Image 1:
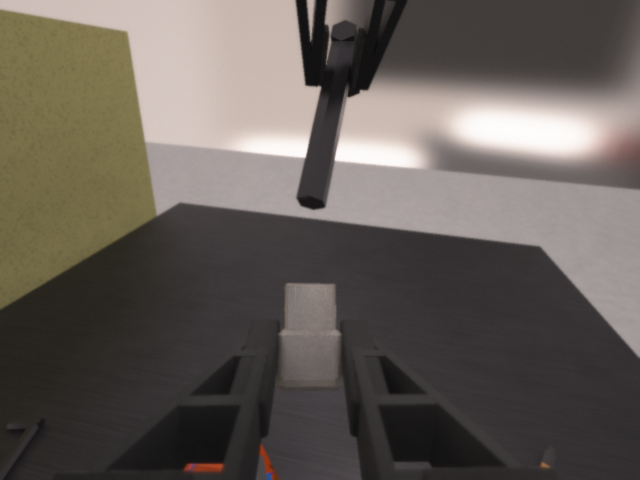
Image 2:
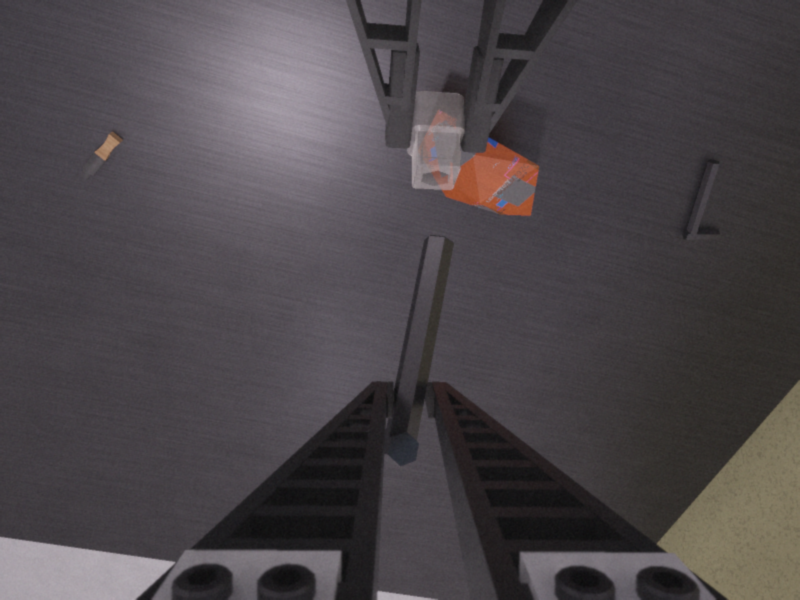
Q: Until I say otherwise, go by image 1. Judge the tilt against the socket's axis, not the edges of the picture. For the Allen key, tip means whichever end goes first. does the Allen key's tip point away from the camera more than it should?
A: no

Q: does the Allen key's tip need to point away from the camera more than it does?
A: yes

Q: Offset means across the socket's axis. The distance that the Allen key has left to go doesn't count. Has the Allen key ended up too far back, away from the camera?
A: No

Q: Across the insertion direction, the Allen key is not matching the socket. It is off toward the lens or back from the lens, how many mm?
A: Toward the lens, 4.4 mm.

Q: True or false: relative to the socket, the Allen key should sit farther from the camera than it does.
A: True

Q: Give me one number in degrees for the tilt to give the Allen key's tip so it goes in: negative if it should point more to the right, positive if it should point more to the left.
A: -11°

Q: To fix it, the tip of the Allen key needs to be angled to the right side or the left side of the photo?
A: It needs to be angled to the right side.
